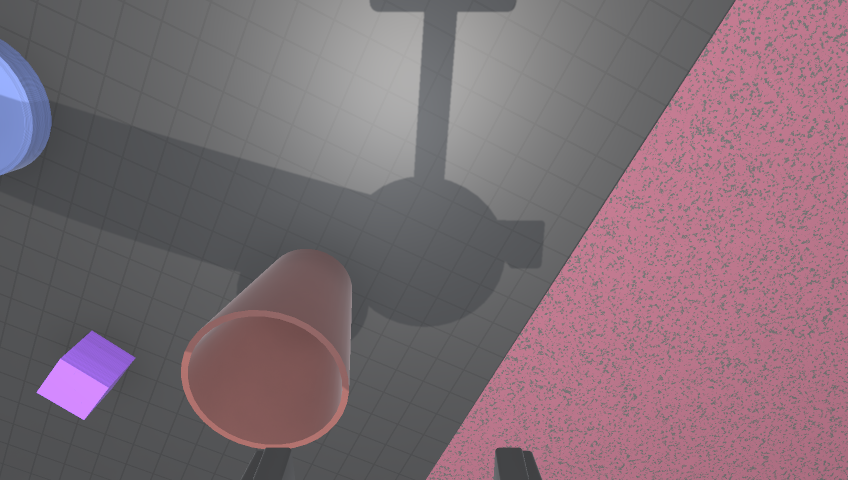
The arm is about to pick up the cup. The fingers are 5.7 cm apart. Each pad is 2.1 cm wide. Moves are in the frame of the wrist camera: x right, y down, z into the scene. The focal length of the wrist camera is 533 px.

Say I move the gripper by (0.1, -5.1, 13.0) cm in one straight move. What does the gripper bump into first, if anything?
Nothing
